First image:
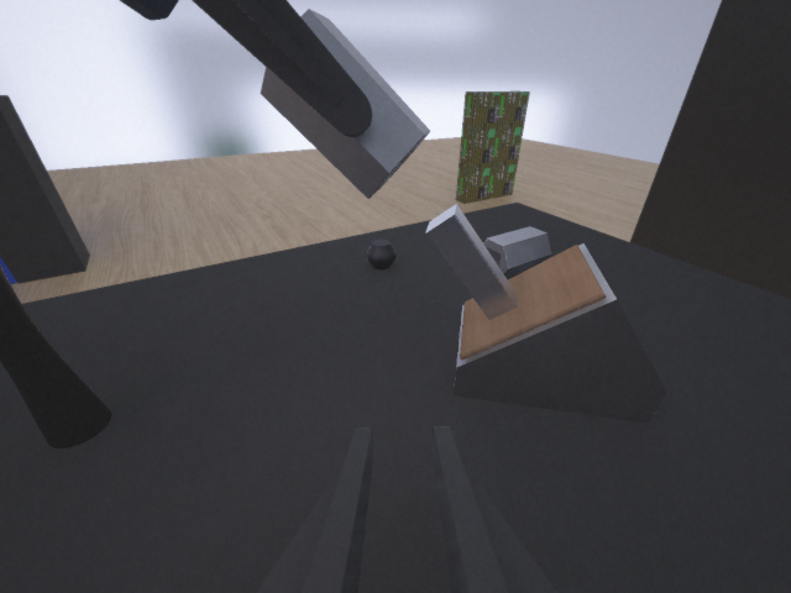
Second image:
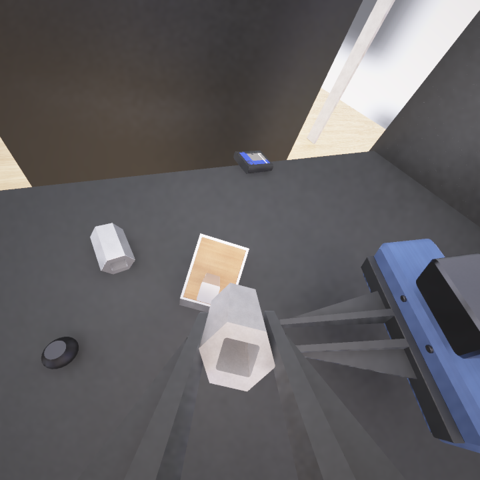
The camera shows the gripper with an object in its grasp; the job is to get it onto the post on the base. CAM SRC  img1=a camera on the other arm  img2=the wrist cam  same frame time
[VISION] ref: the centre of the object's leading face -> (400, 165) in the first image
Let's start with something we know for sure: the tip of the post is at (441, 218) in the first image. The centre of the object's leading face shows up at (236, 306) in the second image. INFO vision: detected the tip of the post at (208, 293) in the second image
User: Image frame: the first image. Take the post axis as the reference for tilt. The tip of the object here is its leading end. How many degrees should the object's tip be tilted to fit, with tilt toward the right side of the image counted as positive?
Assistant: -9°

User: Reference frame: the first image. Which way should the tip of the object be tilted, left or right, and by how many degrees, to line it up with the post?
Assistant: Left, 9 degrees

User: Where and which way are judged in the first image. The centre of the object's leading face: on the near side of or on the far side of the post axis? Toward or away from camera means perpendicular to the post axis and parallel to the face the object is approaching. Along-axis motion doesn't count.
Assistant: near side

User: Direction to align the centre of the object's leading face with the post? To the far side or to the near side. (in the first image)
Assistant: far side

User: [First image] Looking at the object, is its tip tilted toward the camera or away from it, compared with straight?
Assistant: toward

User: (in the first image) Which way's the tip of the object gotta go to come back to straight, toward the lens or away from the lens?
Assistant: Away

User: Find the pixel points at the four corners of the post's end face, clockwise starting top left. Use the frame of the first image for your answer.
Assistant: (429, 221), (457, 203), (454, 214), (425, 233)

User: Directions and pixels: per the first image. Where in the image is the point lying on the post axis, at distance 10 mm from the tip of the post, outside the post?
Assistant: (425, 195)

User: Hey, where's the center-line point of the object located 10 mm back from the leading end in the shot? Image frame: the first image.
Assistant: (375, 140)

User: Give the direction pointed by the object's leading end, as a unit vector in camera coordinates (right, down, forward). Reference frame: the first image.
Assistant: [0.72, 0.65, 0.24]

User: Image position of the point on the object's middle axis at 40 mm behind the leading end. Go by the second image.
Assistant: (237, 357)

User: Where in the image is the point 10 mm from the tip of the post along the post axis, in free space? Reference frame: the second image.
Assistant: (207, 297)

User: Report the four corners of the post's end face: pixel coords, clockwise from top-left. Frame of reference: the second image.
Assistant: (202, 281), (220, 286), (214, 305), (196, 300)

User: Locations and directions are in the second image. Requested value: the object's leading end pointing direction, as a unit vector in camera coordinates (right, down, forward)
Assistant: [-0.02, -0.15, 0.99]

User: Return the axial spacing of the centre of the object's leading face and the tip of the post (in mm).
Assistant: 24.3 mm

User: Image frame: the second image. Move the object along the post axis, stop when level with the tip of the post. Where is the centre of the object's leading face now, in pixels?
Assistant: (233, 295)

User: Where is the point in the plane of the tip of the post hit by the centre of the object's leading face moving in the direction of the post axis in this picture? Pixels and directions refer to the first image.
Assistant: (444, 229)

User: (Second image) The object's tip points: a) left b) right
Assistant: b

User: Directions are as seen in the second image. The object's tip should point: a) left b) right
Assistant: a
